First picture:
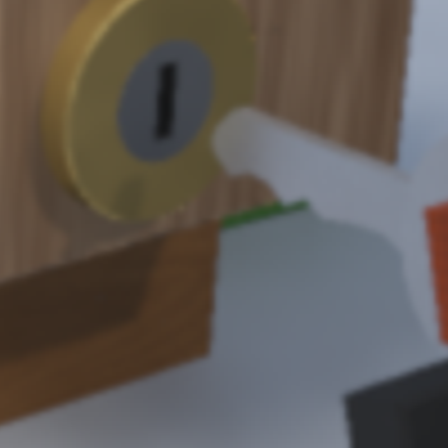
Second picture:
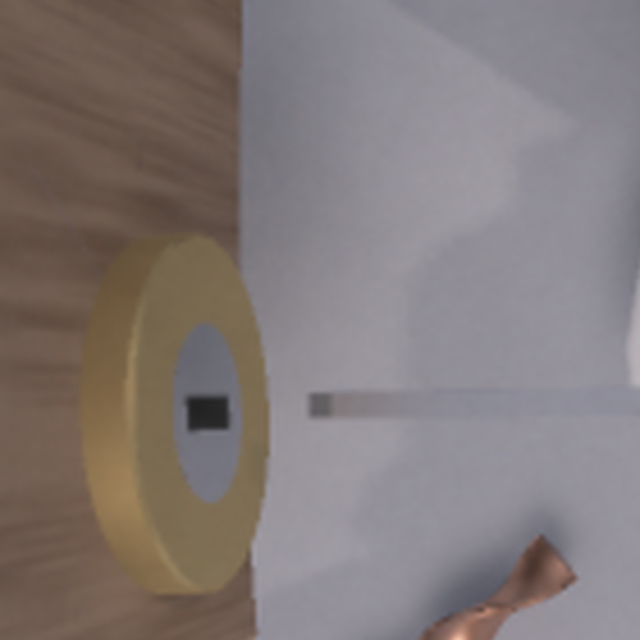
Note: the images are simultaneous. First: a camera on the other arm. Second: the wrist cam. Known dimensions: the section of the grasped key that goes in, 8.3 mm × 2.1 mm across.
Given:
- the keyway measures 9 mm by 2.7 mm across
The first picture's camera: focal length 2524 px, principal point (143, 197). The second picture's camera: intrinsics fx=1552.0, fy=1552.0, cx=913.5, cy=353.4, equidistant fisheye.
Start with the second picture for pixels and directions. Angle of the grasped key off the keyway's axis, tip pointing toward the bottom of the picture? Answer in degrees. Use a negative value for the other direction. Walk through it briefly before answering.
Tip at (313, 404)
20 mm back along its center line: (555, 401)
If it were straight, that would be at (556, 395)
The difference has a component of 5.8 px toward the bottom of the picture
At about 12.95 px/mm, that's 5.8 / 12.95 = 0.4 mm
Its tail end leans asin(0.4 / 20) = 1° that way, so its tip points toward the top of the picture
Answer: -1

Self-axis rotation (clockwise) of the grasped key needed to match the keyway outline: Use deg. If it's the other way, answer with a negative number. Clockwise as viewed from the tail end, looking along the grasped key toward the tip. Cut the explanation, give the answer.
1
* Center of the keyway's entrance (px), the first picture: (165, 101)
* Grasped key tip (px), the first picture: (220, 137)
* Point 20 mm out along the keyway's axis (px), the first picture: (291, 157)
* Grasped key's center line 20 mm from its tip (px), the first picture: (349, 192)
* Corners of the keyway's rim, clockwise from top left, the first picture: (159, 65), (177, 60), (172, 136), (154, 141)
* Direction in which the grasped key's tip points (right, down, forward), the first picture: [-0.64, -0.30, 0.70]
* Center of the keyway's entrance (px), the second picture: (208, 412)
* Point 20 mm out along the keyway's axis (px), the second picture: (443, 404)
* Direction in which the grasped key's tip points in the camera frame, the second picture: [-1.00, 0.02, -0.02]
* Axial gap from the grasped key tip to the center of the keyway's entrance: 8.7 mm
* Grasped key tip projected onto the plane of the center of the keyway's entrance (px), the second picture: (215, 408)
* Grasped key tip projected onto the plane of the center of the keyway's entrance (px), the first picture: (167, 113)
